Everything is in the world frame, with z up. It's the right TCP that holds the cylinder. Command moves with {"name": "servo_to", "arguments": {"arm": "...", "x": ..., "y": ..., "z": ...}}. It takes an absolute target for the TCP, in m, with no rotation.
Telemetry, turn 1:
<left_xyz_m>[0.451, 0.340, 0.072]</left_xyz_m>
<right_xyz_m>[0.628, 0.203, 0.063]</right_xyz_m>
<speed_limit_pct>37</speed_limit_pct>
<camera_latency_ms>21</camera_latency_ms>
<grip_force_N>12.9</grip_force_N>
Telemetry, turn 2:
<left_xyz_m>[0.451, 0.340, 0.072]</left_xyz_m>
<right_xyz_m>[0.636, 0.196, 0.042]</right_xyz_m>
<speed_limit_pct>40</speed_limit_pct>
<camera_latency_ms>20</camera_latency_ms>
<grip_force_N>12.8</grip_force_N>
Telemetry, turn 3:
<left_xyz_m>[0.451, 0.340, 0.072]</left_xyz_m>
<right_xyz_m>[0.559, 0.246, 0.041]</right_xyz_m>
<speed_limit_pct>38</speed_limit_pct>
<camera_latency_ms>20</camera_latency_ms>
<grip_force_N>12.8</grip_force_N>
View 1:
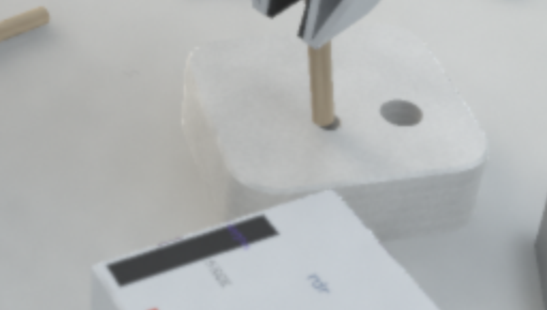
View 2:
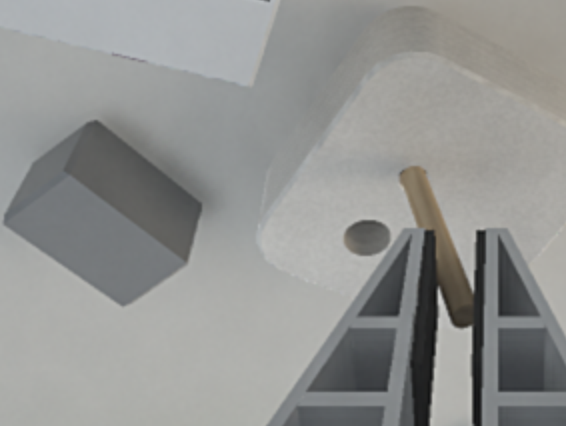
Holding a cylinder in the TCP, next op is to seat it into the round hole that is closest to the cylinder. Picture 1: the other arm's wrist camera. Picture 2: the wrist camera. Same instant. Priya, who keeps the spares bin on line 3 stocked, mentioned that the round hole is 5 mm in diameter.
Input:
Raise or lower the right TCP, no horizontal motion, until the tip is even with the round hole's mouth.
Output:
{"name": "servo_to", "arguments": {"arm": "right", "x": 0.559, "y": 0.246, "z": 0.040}}
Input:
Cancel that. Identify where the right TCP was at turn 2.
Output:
[0.636, 0.196, 0.042]
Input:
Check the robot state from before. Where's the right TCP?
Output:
[0.559, 0.246, 0.041]
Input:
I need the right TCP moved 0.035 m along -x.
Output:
{"name": "servo_to", "arguments": {"arm": "right", "x": 0.524, "y": 0.246, "z": 0.041}}
